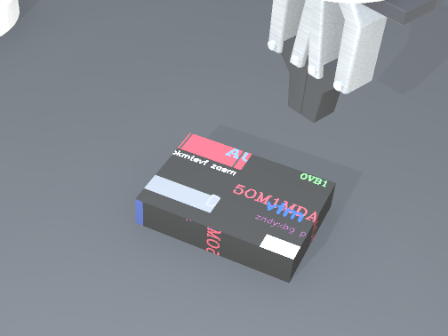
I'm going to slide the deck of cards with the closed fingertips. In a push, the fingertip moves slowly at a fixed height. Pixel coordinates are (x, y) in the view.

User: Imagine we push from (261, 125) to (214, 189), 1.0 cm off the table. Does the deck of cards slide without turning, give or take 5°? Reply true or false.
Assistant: false
